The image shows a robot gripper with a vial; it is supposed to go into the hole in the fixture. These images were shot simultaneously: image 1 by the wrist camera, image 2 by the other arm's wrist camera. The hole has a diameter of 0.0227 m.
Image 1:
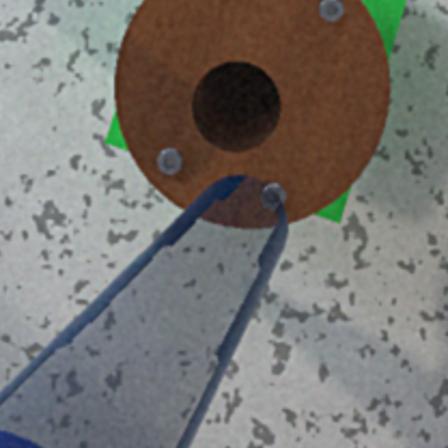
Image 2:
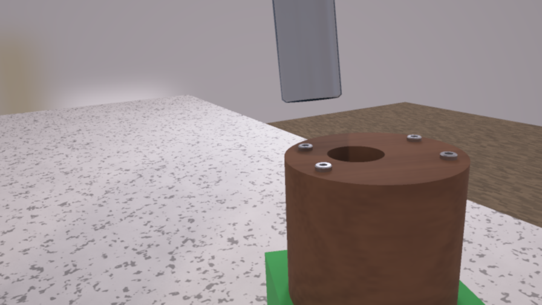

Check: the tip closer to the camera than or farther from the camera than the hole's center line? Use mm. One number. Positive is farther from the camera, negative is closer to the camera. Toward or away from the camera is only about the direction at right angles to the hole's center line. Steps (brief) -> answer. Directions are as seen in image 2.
Tip at (311, 99), hole at (355, 153)
Gap along the axis ≈ 24.4 mm
Pushed straight in, it lands at (312, 164)
Its miss has a component of 11.3 px closer to the camera
Scale that way ≈ 0.77 px/mm
Offset = 11.3 / 0.77 = 14.7 mm
So: -14.7
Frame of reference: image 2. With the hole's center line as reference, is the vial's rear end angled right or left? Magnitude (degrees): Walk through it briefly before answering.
Tip at (311, 99)
20 mm back along its center line: (306, 42)
If it were straight, that would be at (311, 42)
The difference has a component of 4.6 px left
At about 2.89 px/mm, that's 4.6 / 2.89 = 1.6 mm
Its rear end leans asin(1.6 / 20) = 5° that way, so its tip points right
So: Left, 5 degrees
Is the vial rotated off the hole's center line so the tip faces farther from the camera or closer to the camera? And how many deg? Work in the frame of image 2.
Closer, 7 degrees
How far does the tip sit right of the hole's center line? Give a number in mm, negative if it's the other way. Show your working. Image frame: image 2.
Tip at (311, 99), hole at (355, 153)
Gap along the axis ≈ 24.4 mm
Pushed straight in, it lands at (312, 164)
Its miss has a component of 42.7 px left
Scale that way ≈ 2.62 px/mm
Offset = 42.7 / 2.62 = 16.3 mm
So: -16.3
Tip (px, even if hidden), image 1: (241, 224)
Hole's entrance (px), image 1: (236, 106)
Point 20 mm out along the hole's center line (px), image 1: (231, 119)
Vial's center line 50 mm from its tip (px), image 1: (178, 312)
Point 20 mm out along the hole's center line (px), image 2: (356, 104)
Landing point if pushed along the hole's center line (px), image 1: (246, 195)
